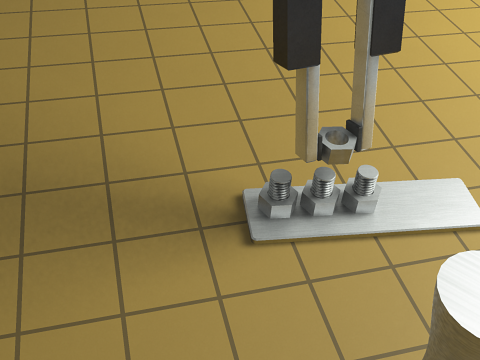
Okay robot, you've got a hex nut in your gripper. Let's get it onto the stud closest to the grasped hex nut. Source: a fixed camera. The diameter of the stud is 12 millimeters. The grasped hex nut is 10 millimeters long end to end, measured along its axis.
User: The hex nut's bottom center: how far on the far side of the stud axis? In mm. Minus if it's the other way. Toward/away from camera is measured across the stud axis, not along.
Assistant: 3.1

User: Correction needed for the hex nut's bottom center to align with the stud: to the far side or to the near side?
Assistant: near side

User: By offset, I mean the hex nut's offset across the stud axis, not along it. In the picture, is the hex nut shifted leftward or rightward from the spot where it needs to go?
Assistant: It's shifted rightward.
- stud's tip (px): (325, 173)
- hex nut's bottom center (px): (333, 152)
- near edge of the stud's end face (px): (323, 180)
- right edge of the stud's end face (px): (335, 175)
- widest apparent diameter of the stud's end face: 21 px
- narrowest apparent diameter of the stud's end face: 14 px
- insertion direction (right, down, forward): [-0.06, 0.74, 0.67]
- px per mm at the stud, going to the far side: 1.2
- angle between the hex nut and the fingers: 14.9°
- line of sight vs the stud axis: 49.8°
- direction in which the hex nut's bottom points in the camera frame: [-0.08, 0.74, 0.66]
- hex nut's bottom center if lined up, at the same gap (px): (328, 155)
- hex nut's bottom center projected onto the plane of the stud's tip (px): (329, 170)
